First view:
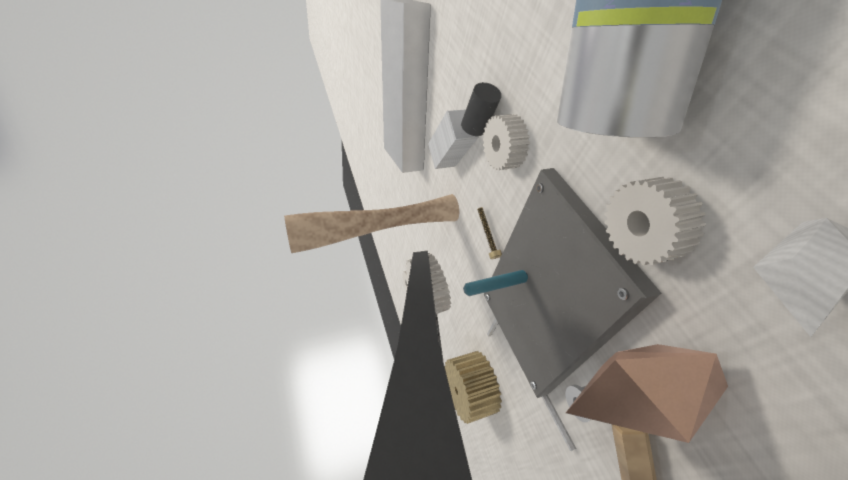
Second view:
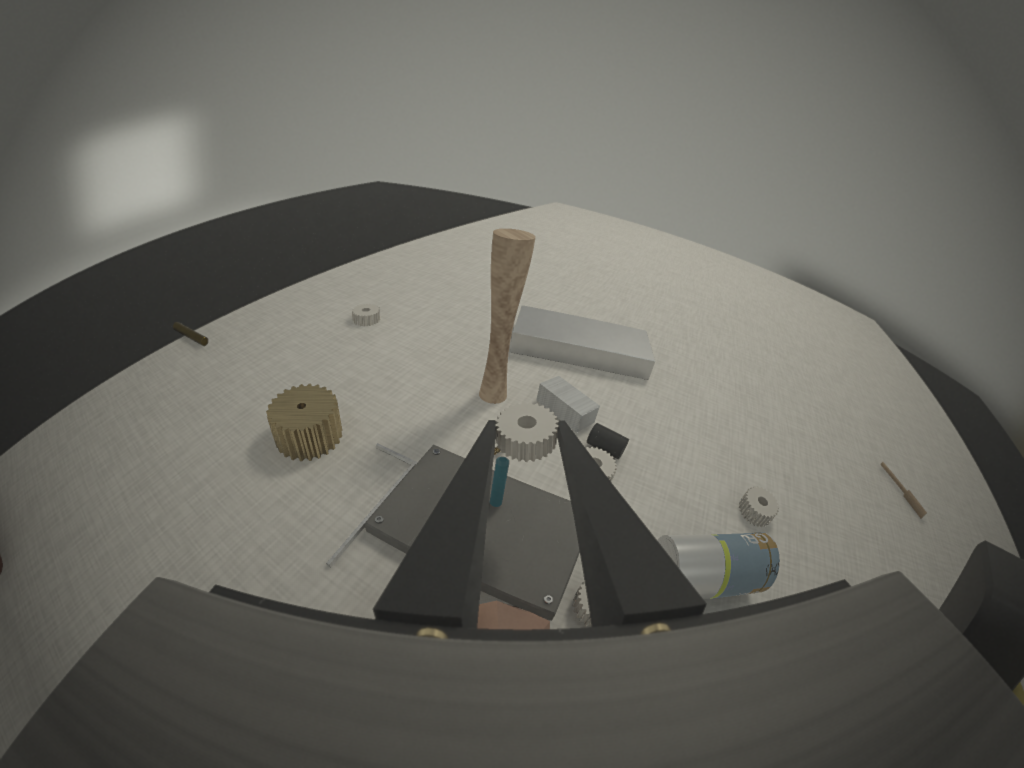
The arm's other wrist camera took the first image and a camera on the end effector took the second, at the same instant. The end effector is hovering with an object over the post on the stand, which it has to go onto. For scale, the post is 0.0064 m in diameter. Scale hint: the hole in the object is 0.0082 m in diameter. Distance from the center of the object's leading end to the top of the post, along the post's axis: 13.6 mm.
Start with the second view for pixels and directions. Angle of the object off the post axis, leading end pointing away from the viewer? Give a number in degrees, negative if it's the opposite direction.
+1.5
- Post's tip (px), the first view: (464, 290)
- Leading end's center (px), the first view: (438, 281)
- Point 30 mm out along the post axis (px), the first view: (403, 305)
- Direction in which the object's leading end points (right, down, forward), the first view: [0.92, -0.29, 0.25]
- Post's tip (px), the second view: (503, 459)
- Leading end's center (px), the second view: (526, 440)
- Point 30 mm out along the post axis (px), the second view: (511, 408)
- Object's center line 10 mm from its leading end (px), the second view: (527, 422)
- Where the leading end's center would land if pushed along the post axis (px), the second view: (521, 461)
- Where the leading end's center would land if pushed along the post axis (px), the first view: (465, 274)
